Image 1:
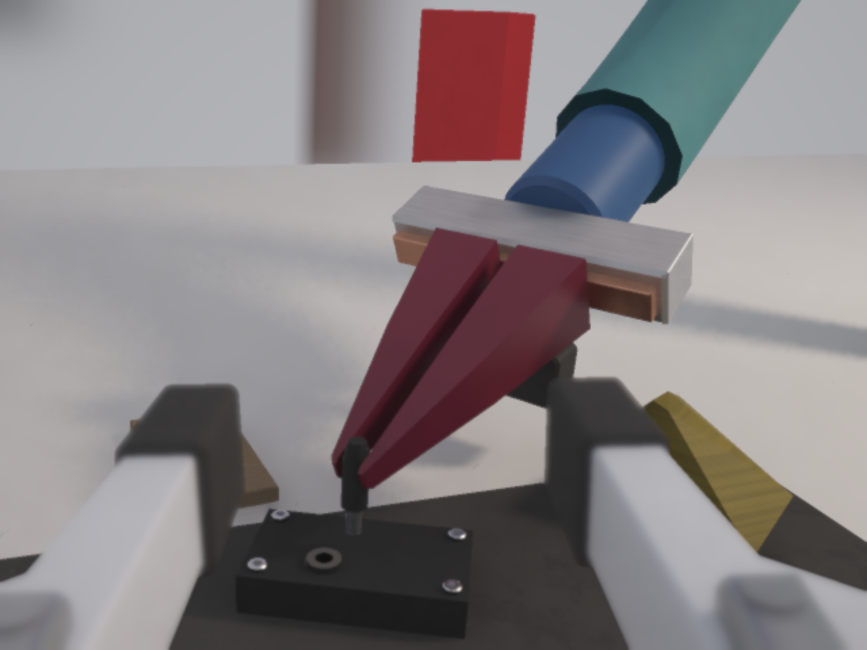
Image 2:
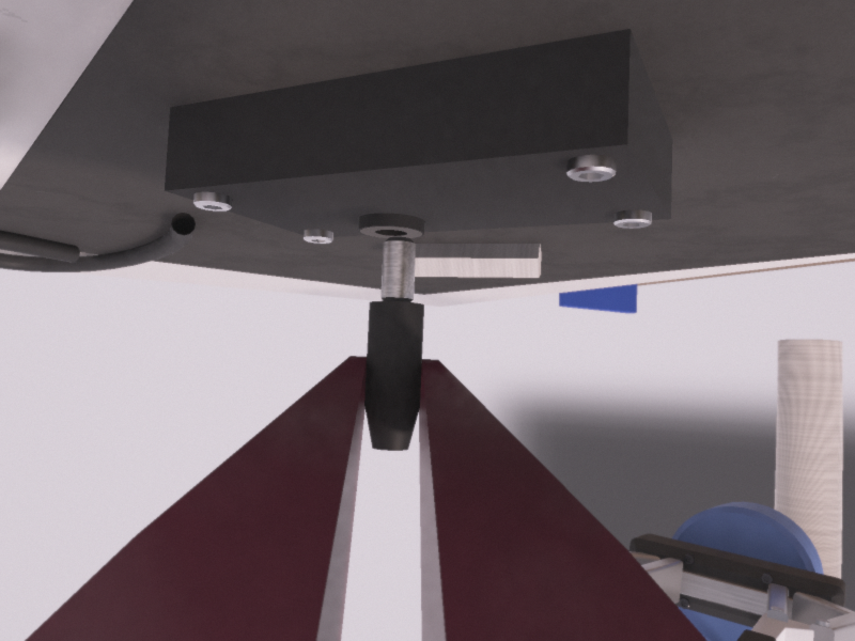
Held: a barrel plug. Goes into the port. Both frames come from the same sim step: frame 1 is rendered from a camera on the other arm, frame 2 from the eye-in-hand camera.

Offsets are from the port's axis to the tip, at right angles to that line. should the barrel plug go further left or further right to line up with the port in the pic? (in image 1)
further left

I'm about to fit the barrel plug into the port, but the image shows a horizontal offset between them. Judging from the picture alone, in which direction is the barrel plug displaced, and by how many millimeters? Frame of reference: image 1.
Right, 9 mm.

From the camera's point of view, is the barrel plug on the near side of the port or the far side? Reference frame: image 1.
The far side.
